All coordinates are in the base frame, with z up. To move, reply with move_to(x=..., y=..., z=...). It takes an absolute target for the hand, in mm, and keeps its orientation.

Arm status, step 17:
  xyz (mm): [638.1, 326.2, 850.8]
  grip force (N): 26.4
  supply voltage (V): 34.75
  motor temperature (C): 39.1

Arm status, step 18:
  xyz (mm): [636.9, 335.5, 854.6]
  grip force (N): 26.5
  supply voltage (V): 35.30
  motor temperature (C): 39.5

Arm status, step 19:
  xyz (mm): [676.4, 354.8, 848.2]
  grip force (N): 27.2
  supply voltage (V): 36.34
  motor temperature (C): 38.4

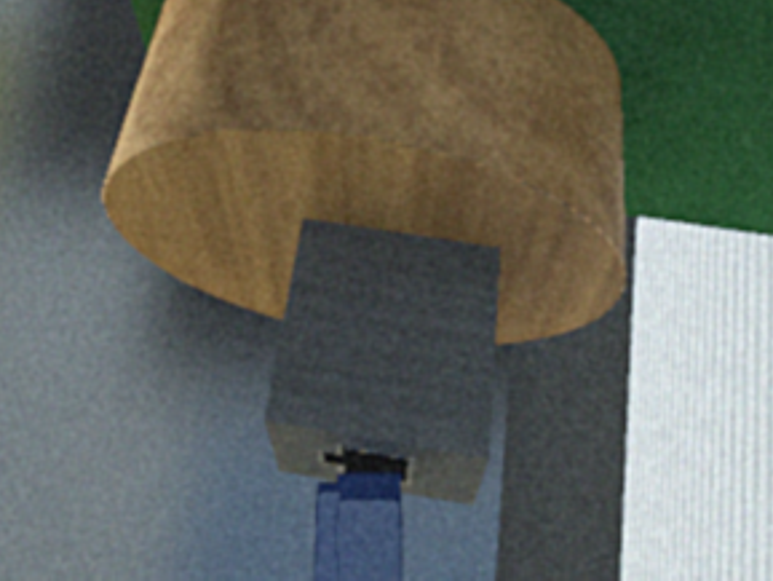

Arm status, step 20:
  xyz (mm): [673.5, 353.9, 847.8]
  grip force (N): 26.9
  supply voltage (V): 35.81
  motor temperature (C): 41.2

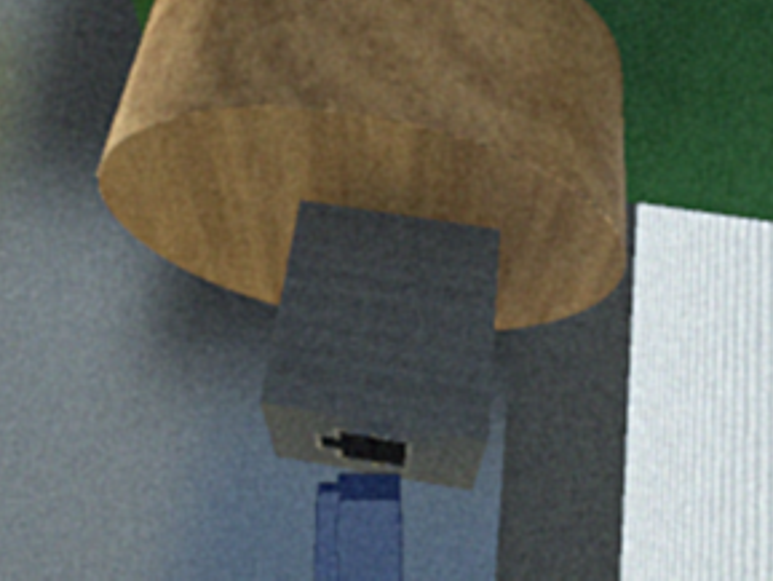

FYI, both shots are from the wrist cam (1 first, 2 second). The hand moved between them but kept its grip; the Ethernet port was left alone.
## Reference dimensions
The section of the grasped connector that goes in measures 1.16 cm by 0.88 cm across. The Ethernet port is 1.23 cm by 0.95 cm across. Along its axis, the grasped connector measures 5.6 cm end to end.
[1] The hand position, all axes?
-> [673.5, 353.9, 847.8]
